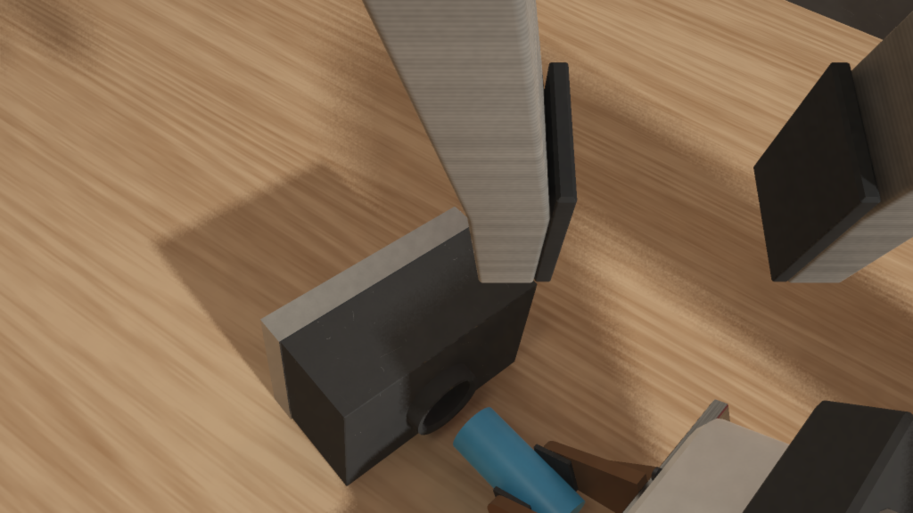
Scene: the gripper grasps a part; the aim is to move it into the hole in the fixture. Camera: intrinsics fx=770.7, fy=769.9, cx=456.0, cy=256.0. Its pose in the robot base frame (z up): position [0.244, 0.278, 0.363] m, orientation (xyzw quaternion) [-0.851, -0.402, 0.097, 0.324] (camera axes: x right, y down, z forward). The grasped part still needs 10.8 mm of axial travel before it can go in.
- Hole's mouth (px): [448, 405]
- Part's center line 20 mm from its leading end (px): [509, 465]
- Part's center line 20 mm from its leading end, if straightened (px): [508, 466]
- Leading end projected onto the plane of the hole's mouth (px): [454, 407]
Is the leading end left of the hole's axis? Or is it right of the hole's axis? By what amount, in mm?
1 mm right
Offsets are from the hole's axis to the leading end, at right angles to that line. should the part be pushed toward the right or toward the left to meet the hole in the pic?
toward the left
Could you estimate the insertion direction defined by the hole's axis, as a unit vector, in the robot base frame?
[-1.00, 0.00, 0.00]
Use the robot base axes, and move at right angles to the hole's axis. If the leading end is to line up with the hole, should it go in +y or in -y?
-y
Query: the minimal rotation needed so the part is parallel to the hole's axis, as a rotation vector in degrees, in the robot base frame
[0, 1, -1]
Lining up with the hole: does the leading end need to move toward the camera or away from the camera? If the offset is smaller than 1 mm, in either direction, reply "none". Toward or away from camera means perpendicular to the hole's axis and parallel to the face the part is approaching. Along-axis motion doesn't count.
Toward
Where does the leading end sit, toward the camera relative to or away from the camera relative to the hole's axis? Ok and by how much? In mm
5 mm away
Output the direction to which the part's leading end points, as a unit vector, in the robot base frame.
[-1.00, -0.02, -0.01]
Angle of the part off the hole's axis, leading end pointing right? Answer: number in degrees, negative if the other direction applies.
-1
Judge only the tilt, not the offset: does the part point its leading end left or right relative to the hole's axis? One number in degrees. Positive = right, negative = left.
-1
